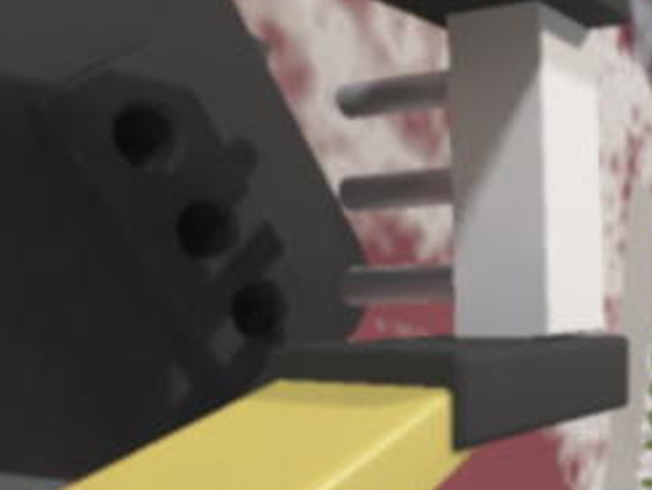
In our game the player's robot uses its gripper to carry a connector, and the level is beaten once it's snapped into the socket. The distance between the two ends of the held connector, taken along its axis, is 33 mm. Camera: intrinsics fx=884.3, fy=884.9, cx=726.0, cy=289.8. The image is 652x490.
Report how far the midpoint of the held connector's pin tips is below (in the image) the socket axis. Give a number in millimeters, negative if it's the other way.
-3.6
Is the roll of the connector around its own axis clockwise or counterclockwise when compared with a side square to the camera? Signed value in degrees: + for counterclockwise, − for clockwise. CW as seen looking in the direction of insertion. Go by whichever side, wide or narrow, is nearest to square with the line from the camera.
-9.4
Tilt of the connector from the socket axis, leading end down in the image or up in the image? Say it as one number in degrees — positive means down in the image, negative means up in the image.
1.6
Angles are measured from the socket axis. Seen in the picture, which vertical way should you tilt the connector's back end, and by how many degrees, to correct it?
Down, 1.6°
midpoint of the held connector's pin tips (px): (351,194)
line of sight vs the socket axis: 38.8°
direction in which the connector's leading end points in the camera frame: [-0.94, 0.03, 0.34]
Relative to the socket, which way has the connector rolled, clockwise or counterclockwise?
clockwise
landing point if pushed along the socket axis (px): (307,196)
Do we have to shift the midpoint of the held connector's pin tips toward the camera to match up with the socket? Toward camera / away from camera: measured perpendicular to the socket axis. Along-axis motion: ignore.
yes
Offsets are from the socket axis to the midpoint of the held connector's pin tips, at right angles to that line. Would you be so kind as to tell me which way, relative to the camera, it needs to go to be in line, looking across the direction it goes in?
Toward the camera
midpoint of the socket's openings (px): (208,229)
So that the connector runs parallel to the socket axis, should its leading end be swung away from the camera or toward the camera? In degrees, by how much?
away, 1.3°
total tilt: 2.0°
